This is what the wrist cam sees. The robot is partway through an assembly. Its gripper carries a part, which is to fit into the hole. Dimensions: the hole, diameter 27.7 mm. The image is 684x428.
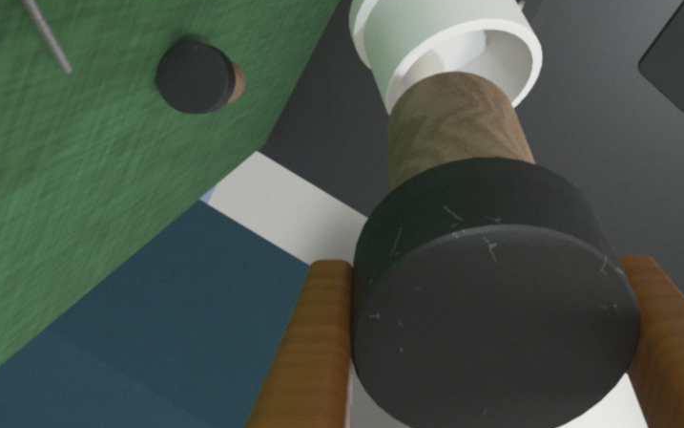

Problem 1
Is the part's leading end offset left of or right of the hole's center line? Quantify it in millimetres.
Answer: 5.8 mm left
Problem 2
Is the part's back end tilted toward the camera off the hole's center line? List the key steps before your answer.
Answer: If it were straight, the part would be seen about 54° from end-on
It's seen about 27° from end-on
Its back end leans 54 - 27 = 27° toward the camera, so its tip points away from the camera
So: yes
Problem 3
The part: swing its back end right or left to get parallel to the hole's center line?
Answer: right
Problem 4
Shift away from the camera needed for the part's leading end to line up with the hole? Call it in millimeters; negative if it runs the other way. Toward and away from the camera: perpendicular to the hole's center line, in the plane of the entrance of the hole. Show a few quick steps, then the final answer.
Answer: Tip at (450, 127), hole at (465, 84)
Gap along the axis ≈ 5.1 mm
Pushed straight in, it lands at (442, 108)
Its miss has a component of 12.2 px away from the camera
Scale that way ≈ 3.18 px/mm
Offset = 12.2 / 3.18 = 3.8 mm
So: -3.8
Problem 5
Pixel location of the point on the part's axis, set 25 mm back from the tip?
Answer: (464, 195)
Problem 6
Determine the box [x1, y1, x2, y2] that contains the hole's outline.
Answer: [396, 29, 532, 132]
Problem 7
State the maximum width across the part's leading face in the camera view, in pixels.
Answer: 108
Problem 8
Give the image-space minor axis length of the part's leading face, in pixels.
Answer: 96
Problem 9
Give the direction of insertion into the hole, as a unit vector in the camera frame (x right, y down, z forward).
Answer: [-0.28, -0.79, 0.55]
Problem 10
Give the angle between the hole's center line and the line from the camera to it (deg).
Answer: 51
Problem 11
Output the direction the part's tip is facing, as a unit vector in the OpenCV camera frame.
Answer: [-0.02, -0.51, 0.86]
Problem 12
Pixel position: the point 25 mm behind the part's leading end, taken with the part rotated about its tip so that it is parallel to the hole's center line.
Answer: (496, 234)
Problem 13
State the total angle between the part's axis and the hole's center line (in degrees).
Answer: 28
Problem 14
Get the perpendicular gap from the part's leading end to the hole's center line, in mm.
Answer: 7.0
